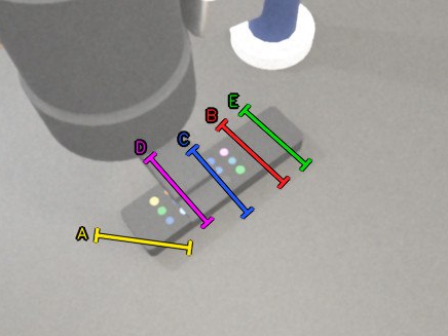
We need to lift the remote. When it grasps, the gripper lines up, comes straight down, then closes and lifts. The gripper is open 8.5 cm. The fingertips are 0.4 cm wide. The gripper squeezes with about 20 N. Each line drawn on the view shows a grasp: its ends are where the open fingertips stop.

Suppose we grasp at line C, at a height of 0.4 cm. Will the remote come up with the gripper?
Yes
